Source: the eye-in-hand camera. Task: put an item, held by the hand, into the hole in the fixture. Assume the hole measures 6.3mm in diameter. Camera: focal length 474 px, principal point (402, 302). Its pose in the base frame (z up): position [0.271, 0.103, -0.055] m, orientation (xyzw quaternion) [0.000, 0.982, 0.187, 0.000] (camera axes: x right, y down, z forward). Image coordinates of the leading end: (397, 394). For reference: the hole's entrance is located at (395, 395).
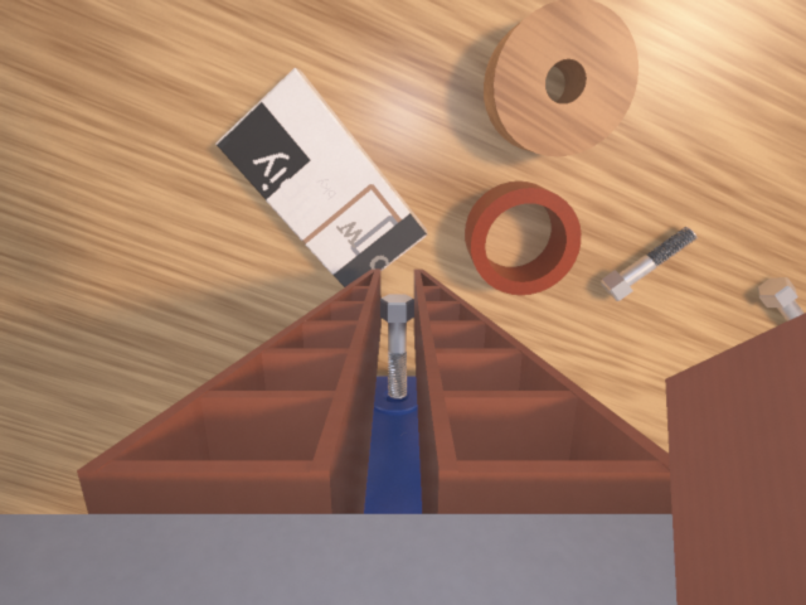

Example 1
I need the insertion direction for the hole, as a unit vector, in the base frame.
[0.00, 1.00, 0.00]
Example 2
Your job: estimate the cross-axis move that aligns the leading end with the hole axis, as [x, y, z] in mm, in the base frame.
[0.6, 0.0, -3.5]
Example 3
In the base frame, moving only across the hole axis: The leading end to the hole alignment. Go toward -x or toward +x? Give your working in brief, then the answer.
Move to the right ≈ -0.6 mm, along [-1.00, 0.00, -0.02]
Move further from the camera ≈ 3.5 mm, along [0.02, 0.00, -1.00]
x: -0.6 × -1.0 + 3.5 × 0.02 = 0.7 mm
Answer: +x
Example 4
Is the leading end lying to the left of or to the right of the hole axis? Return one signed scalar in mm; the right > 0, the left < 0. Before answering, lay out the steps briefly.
Leading end at (397, 394), hole at (395, 395)
Gap along the axis ≈ 2.7 mm
Pushed straight in, it lands at (397, 401)
Its miss has a component of 1.8 px to the right
Scale that way ≈ 3.07 px/mm
Offset = 1.8 / 3.07 = 0.6 mm
Answer: 0.6
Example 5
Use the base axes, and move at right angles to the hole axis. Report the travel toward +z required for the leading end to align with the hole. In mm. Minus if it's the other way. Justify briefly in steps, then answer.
Move to the right ≈ -0.6 mm, along [-1.00, 0.00, -0.02]
Move further from the camera ≈ 3.5 mm, along [0.02, 0.00, -1.00]
z: -0.6 × -0.02 + 3.5 × -1.0 = -3.5 mm
Answer: -3.5
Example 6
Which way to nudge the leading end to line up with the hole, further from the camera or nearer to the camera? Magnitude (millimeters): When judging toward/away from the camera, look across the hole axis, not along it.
3.5 mm further
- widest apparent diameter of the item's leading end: 18 px
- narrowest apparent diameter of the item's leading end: 9 px
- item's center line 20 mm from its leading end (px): (397, 336)
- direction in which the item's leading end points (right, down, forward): [0.00, 0.95, 0.32]
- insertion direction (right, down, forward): [0.00, 0.93, 0.37]
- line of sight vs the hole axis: 57°
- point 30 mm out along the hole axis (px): (395, 311)
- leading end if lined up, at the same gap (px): (395, 388)
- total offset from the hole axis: 3.5 mm
